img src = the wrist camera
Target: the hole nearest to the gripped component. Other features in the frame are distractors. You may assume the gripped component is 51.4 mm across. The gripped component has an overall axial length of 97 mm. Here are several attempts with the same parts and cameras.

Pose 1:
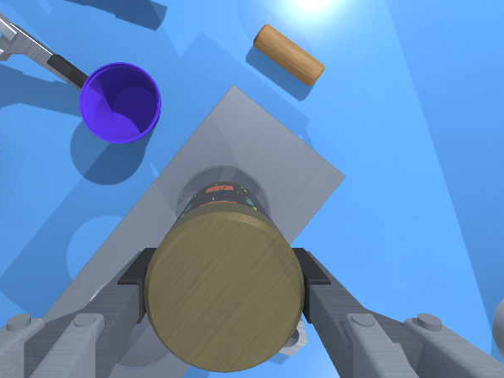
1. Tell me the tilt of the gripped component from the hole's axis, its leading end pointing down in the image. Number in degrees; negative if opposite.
0.0

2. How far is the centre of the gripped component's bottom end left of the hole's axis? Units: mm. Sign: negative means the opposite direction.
-1

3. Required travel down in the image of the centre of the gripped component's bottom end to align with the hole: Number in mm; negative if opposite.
-4
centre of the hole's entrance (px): [222, 213]
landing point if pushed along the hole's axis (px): [224, 219]
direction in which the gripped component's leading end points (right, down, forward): [0.00, 0.00, 1.00]

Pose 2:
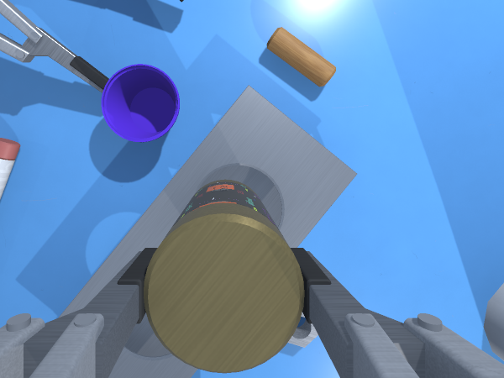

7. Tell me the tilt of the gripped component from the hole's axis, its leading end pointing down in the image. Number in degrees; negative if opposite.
-1.0

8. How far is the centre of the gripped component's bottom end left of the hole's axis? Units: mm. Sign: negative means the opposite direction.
9

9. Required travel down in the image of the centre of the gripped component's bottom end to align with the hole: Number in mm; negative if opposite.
-4
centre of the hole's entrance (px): [238, 209]
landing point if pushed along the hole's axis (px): [225, 215]
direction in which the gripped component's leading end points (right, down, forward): [0.01, -0.02, 1.00]

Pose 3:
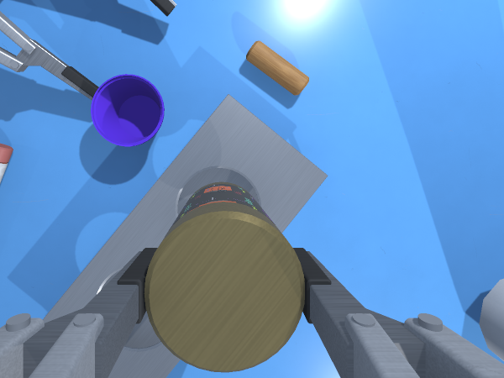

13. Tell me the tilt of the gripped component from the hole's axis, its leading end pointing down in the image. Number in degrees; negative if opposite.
-0.3

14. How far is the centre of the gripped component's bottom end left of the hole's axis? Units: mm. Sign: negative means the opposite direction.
-2

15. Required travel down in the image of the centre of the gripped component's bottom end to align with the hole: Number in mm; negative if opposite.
-3
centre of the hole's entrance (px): [218, 209]
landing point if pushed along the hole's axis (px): [221, 213]
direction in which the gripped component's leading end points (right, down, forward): [-0.02, 0.01, 1.00]

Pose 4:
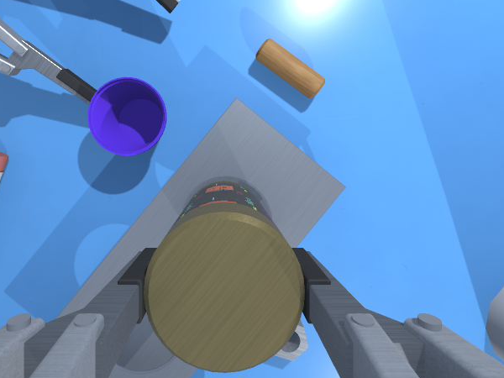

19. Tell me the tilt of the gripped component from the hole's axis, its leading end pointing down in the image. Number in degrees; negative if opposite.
0.0

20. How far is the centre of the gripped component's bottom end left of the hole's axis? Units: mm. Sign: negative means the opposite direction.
1

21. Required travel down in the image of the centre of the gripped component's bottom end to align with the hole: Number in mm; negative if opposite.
4
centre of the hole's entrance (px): [225, 222]
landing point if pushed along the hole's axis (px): [224, 217]
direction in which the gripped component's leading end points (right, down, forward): [0.00, 0.00, 1.00]

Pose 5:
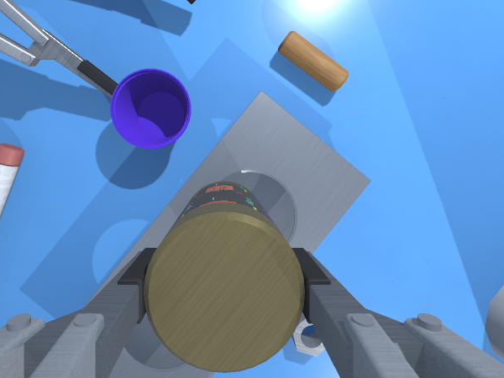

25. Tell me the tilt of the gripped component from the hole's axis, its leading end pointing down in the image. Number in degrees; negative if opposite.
0.2

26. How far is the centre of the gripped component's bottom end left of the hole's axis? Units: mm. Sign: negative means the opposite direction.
17

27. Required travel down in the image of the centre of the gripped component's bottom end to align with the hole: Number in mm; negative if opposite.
-1
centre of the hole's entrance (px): [250, 217]
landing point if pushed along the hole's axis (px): [224, 218]
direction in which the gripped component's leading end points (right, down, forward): [0.00, 0.00, 1.00]

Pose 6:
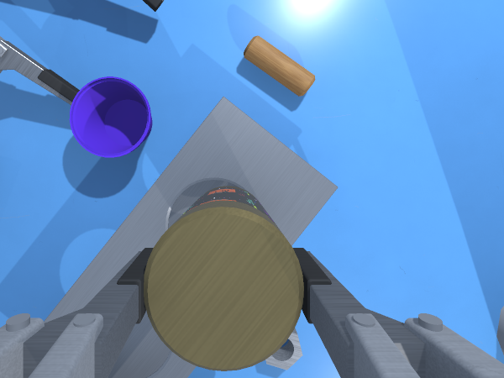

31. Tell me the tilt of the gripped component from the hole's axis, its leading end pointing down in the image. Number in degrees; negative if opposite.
2.0

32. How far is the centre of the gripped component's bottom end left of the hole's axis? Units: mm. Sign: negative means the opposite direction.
-9

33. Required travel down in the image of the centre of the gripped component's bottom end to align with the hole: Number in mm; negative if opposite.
1
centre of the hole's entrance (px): [213, 226]
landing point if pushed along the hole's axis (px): [227, 224]
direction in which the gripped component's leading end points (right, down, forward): [0.03, 0.05, 1.00]

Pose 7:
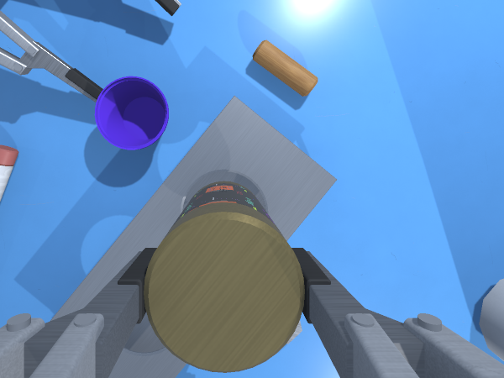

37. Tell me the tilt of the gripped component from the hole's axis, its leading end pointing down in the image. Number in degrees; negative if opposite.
0.0

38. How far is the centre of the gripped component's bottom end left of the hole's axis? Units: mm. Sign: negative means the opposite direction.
0

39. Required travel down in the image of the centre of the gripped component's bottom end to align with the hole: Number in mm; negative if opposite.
0
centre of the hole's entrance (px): [224, 213]
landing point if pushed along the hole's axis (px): [224, 213]
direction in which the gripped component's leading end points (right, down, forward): [0.00, 0.00, 1.00]
